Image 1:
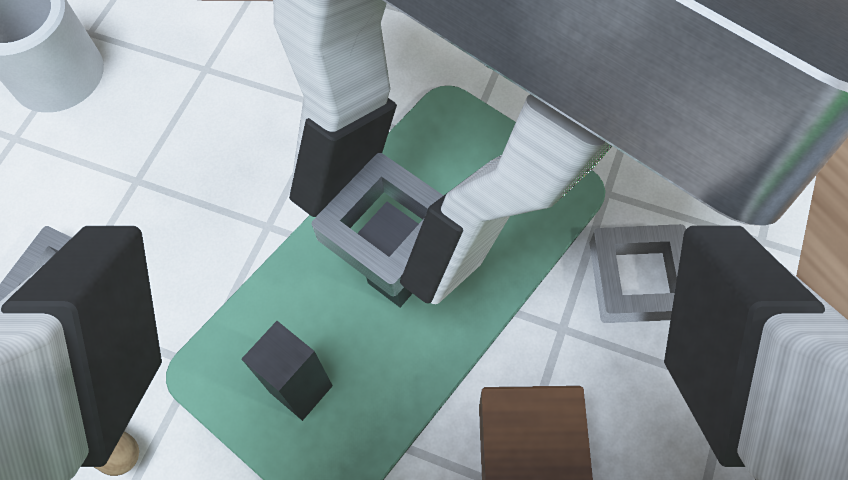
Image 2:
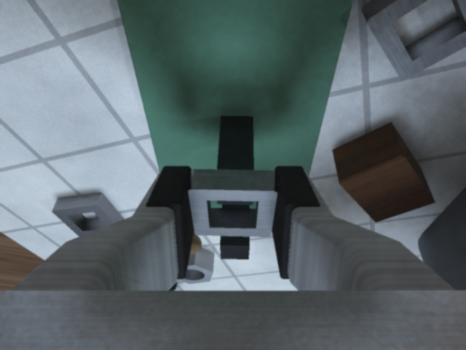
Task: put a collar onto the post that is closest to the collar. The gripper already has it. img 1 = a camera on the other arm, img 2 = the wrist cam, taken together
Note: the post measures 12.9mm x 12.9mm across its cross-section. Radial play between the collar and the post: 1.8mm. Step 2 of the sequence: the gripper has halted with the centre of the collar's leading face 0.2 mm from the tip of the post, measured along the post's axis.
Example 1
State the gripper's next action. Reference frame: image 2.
It's lined up and straight, so slide it straight on.
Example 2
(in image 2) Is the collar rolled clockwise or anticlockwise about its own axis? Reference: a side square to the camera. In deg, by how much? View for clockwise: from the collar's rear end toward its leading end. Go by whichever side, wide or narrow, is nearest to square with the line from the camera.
Anticlockwise, 1.2 degrees
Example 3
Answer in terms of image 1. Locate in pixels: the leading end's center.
(387, 230)
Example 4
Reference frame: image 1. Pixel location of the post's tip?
(389, 231)
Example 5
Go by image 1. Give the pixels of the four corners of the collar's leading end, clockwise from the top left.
(381, 167), (460, 222), (394, 298), (314, 238)
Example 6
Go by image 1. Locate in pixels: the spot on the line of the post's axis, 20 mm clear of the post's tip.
(384, 194)
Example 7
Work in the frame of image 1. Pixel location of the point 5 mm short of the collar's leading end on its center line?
(386, 221)
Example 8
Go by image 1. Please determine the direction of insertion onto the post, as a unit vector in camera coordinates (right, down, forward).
[0.04, 0.42, 0.90]
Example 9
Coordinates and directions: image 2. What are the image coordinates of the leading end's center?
(233, 194)
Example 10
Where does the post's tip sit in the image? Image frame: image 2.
(235, 194)
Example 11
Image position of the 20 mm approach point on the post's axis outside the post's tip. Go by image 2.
(233, 245)
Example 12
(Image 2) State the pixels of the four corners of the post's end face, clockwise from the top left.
(215, 182), (254, 182), (252, 205), (217, 204)
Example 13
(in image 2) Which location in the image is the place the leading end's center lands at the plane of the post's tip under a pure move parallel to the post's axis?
(233, 194)
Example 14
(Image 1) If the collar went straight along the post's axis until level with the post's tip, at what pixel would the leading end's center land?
(387, 230)
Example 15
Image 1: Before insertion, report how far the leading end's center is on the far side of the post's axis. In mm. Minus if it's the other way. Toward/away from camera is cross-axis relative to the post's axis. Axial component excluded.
0
